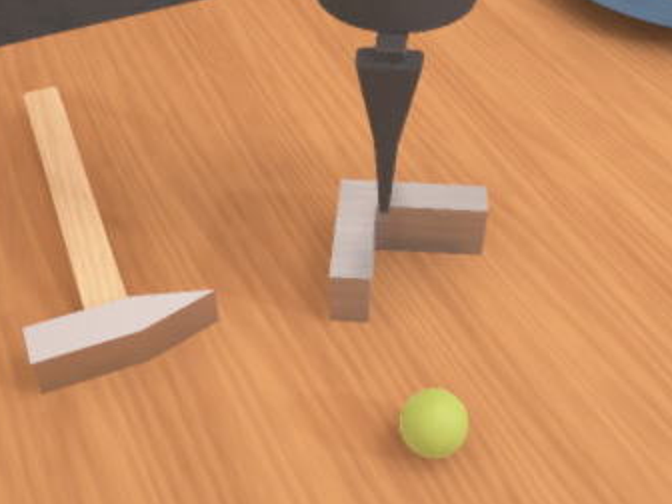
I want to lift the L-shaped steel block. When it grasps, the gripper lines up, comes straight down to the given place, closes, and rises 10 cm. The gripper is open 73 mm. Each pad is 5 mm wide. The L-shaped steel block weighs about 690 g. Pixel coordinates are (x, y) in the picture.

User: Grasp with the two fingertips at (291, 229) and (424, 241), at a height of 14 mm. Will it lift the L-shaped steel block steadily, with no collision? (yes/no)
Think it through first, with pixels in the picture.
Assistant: Way in: clear.
The fingers overlap it by 19 mm from their tips.
Width at the pads: 19 mm
Once gripped, the pads press on it head-on.
Weight: about 690 g
Center of mass: (388, 234), 18 mm horizontally from the middle of where it's gripped
The pads can hold that.
Answer: yes
